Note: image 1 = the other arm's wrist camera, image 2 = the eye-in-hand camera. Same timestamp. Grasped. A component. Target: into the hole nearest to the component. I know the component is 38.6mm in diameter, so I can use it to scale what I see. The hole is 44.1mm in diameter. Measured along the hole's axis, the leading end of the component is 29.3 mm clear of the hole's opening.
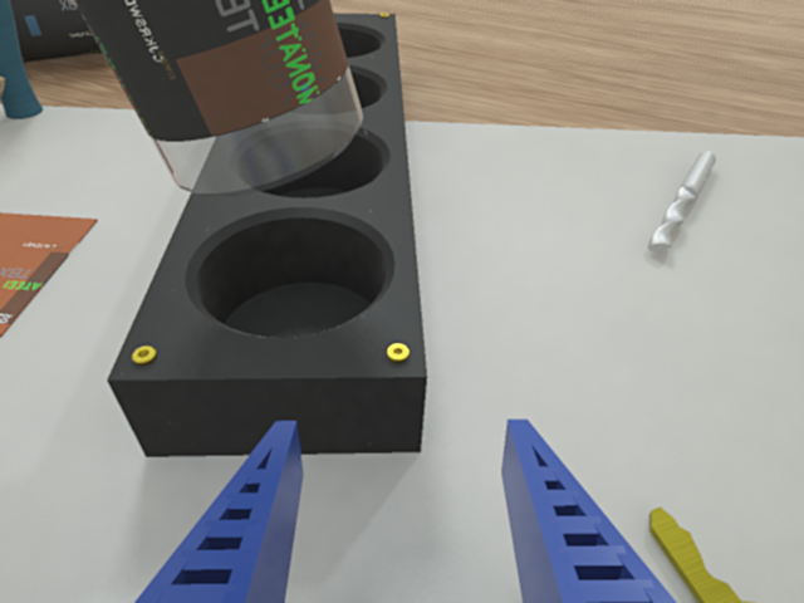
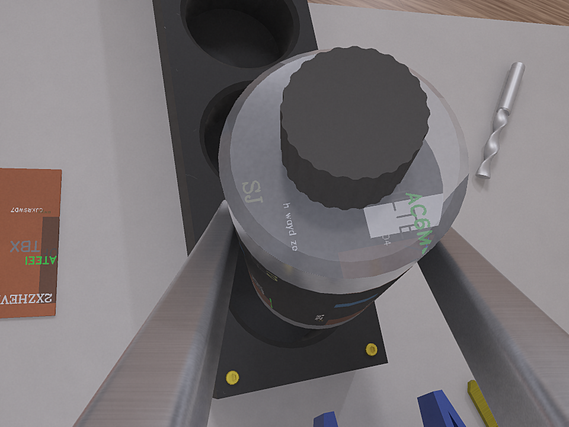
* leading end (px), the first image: [271, 150]
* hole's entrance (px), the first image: [292, 263]
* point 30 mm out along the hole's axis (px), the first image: [276, 145]
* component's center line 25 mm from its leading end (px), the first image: [216, 16]
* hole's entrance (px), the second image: [290, 276]
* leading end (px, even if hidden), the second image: [315, 262]
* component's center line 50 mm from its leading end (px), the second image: [329, 208]
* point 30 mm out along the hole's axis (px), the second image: [318, 258]
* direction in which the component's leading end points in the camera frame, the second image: [0.00, 0.31, 0.95]
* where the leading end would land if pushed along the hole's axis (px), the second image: [288, 279]
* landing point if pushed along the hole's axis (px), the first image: [288, 266]
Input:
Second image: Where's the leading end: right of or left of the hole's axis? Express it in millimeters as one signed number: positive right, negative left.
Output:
-0.7
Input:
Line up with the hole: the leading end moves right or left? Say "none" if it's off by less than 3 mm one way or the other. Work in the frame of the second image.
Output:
none
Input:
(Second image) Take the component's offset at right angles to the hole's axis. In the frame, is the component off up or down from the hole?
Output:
down
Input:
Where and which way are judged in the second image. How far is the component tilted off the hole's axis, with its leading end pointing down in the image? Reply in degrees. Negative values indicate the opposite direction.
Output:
1
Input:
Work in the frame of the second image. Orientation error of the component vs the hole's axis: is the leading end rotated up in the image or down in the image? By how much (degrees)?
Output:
down, 1°
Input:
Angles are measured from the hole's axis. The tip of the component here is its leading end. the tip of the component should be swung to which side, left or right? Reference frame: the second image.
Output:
left
